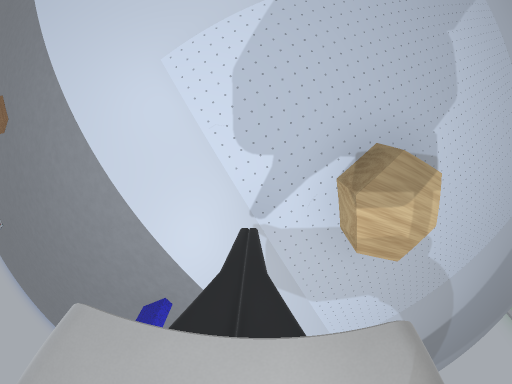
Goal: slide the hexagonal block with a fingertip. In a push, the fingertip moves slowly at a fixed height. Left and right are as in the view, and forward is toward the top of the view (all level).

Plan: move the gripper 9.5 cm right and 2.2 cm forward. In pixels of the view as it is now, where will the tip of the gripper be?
[372, 204]

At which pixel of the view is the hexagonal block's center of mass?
[390, 203]

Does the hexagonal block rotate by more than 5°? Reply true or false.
false

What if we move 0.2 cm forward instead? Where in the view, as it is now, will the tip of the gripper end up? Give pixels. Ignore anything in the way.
[249, 229]
